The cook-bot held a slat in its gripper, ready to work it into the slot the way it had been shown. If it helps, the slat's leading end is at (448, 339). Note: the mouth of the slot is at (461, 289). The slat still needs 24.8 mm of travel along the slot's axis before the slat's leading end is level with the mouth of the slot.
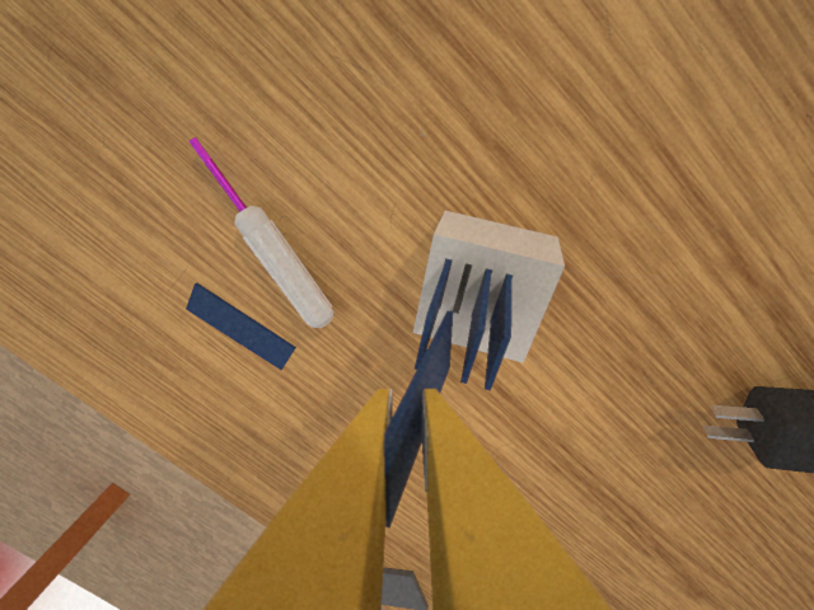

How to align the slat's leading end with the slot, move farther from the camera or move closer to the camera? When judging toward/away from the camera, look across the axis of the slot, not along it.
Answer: Closer
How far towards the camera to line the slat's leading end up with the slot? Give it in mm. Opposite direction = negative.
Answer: 7
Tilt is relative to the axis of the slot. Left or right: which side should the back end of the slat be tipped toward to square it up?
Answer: Right
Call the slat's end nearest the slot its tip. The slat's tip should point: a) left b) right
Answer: a
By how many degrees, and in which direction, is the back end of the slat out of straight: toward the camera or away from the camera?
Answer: 7°, toward the camera
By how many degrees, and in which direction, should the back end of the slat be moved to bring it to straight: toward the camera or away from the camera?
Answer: 7°, away from the camera
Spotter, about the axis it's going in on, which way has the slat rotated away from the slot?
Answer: Counterclockwise
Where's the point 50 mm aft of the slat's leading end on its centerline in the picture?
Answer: (408, 433)
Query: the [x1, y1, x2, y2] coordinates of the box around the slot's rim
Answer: [452, 263, 472, 314]
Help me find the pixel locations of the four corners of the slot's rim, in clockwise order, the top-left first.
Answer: (465, 263), (472, 265), (458, 314), (452, 312)
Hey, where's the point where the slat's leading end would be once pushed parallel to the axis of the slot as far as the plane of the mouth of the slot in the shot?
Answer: (457, 303)
